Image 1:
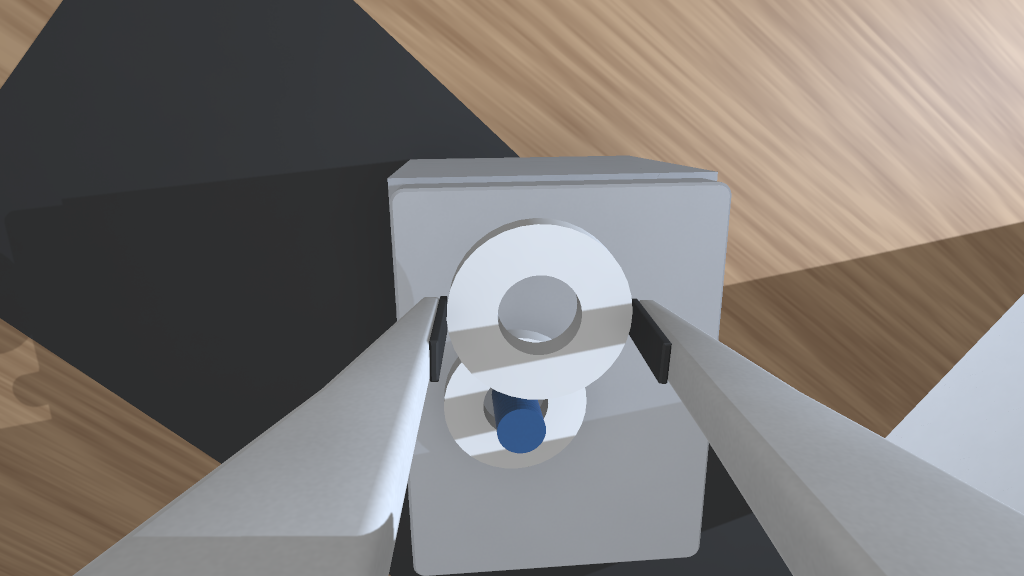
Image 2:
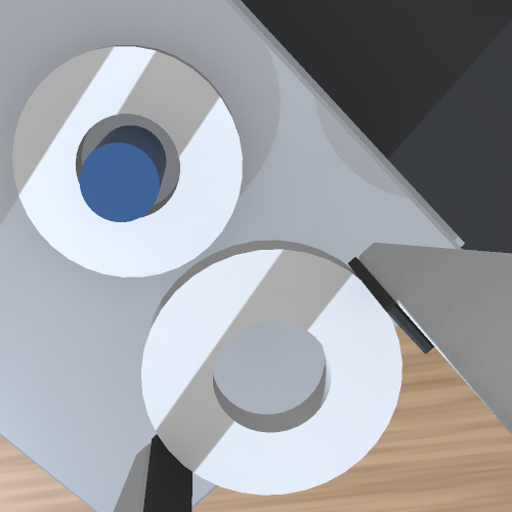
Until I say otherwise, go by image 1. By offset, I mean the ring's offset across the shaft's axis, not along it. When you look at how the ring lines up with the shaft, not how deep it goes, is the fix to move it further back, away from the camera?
Yes
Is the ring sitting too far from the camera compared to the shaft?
No
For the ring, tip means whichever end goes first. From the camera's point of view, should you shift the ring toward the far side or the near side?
The far side
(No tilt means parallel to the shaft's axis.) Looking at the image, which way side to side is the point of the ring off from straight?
Right
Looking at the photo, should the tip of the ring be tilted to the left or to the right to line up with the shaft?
To the left.
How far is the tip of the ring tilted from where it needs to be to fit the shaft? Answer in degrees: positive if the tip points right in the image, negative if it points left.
+3°
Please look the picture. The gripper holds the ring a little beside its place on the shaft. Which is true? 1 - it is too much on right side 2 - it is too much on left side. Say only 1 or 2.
1
